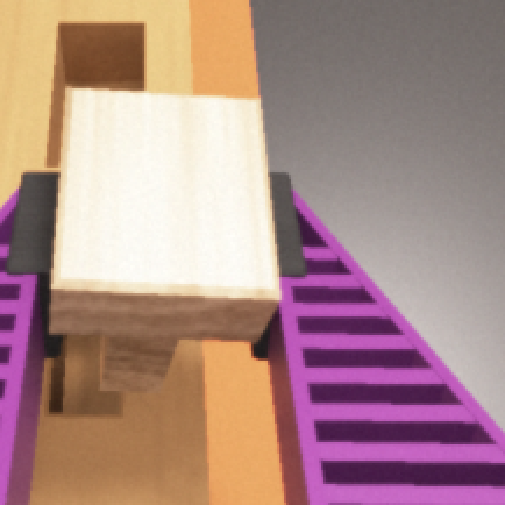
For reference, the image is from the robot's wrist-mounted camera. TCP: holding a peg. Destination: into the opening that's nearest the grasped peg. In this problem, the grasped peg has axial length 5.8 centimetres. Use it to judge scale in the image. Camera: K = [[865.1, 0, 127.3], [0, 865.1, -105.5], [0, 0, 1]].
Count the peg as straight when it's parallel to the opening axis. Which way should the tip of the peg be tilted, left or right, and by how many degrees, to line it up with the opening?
Right, 6.1 degrees
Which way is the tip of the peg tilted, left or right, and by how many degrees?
Left, 6.1 degrees
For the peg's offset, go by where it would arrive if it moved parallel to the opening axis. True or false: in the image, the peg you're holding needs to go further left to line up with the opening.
True
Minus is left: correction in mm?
-8 mm
